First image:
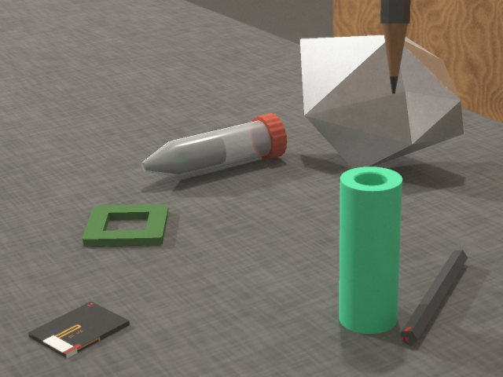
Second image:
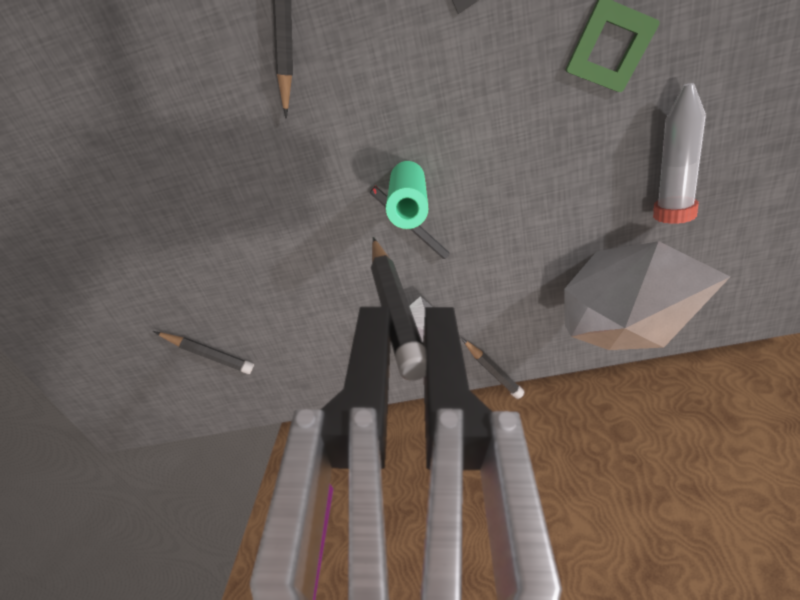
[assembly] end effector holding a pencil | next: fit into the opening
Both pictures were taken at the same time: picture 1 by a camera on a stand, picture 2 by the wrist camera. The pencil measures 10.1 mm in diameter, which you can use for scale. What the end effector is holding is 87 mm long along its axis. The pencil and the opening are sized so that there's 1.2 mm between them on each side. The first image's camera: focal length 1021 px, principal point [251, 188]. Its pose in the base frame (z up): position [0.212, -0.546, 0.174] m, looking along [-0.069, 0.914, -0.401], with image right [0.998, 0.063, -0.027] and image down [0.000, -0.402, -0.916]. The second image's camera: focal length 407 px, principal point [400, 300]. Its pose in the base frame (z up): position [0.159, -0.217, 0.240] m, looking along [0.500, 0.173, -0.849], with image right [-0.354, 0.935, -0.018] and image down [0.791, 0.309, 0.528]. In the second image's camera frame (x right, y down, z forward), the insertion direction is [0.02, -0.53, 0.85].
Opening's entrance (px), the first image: [371, 178]
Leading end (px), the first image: [393, 93]
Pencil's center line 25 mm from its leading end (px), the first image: [395, 20]
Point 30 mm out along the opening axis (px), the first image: [372, 103]
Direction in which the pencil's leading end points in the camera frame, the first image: [0.00, 0.99, 0.17]
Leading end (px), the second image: [373, 237]
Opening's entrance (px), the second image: [407, 208]
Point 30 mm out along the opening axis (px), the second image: [407, 229]
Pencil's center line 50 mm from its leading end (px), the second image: [393, 300]
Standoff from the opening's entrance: 38.4 mm
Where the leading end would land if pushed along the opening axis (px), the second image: [378, 210]
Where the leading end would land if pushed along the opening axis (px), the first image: [390, 194]
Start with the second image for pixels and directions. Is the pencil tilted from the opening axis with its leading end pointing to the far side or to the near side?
Near side
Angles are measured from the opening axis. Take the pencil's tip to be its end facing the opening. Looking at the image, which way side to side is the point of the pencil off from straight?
Left
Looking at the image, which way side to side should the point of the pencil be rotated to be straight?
Right
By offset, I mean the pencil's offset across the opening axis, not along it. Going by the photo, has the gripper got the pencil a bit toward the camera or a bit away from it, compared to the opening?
A bit away from the camera, 2.4 mm.
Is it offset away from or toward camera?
Away
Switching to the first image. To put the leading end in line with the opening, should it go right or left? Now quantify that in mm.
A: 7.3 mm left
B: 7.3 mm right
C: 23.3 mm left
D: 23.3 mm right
A
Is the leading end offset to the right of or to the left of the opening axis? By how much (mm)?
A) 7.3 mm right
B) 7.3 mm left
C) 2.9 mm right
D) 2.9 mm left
A
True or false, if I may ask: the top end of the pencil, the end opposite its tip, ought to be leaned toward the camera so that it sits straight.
True
